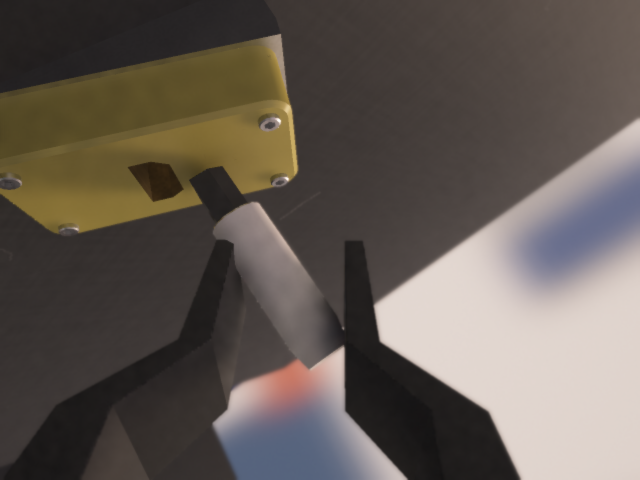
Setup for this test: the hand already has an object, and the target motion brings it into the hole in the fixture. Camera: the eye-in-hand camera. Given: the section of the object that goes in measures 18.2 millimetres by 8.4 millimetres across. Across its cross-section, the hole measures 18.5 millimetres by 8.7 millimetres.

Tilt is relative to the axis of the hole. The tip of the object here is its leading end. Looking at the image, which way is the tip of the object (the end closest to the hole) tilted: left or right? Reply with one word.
left
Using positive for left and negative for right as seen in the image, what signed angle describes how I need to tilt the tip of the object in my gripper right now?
-21°
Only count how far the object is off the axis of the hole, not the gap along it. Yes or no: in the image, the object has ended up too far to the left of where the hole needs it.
No
